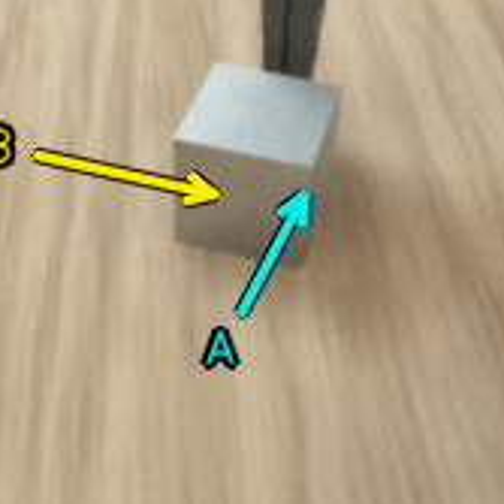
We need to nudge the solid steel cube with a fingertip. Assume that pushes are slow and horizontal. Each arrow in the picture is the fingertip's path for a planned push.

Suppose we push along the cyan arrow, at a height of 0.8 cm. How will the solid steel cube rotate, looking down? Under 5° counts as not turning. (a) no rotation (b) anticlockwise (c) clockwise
b
